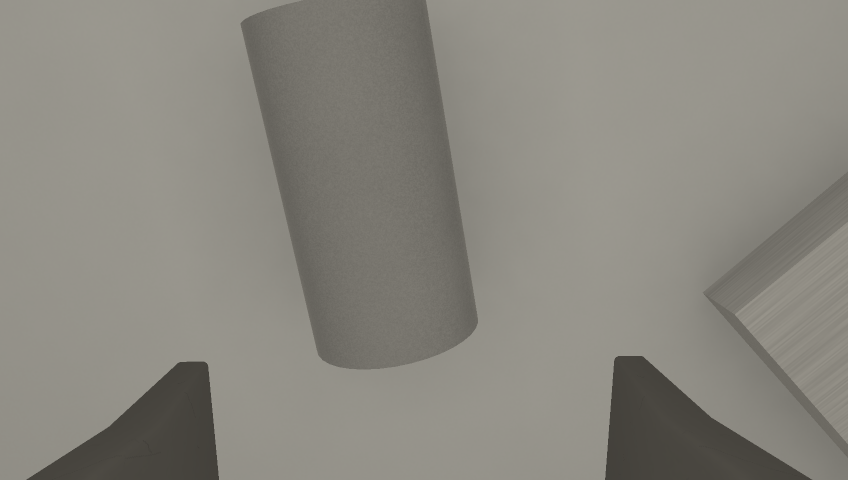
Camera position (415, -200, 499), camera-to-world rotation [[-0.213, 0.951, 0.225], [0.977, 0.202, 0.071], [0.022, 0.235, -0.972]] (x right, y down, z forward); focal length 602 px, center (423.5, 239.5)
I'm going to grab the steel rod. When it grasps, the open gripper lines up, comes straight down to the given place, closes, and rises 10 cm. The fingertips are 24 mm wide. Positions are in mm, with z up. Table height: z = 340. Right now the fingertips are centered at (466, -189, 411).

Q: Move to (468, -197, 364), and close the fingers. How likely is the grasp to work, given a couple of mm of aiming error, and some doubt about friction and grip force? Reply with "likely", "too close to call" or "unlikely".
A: too close to call

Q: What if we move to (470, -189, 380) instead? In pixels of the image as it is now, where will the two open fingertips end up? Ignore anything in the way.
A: (257, 369) and (557, 365)
